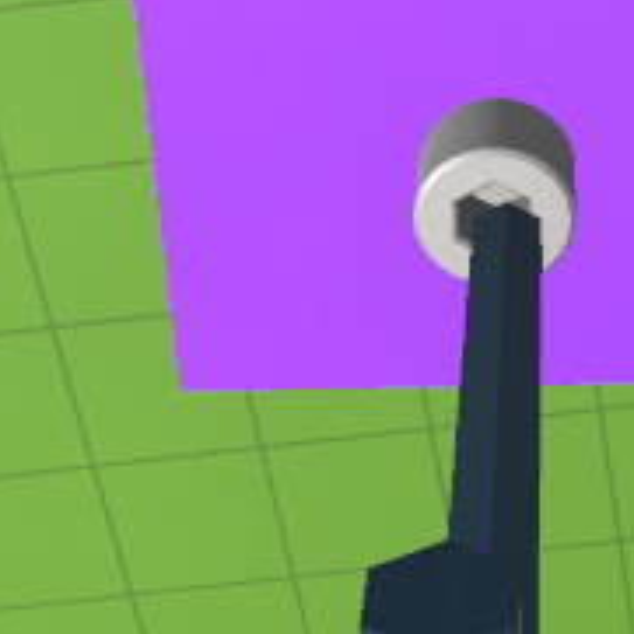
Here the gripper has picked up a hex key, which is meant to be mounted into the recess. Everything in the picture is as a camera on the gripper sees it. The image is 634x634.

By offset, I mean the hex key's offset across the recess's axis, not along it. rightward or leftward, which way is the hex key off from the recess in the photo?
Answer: rightward
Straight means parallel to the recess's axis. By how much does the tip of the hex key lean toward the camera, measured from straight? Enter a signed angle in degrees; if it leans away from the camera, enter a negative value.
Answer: -6°
